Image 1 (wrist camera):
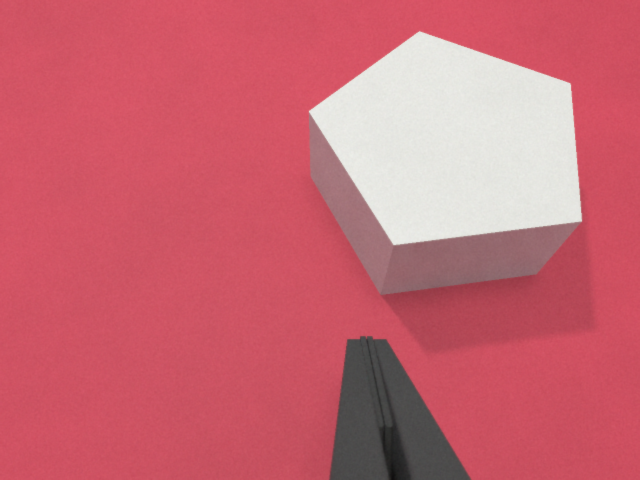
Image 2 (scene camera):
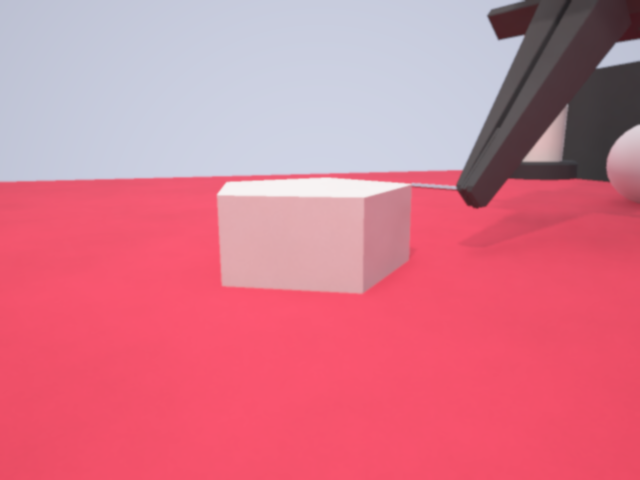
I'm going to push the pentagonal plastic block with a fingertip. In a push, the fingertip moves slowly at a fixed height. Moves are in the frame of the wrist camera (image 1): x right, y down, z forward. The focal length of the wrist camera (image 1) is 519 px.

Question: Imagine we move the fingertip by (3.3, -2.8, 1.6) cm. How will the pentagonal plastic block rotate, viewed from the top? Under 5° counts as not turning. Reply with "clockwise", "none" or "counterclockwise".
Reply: counterclockwise

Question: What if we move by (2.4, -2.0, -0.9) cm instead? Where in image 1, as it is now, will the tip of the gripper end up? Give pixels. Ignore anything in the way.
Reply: (490, 273)

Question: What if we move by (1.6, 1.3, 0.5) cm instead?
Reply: (435, 417)

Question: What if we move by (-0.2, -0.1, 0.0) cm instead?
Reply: (357, 360)

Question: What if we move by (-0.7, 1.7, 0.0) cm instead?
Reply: (334, 442)
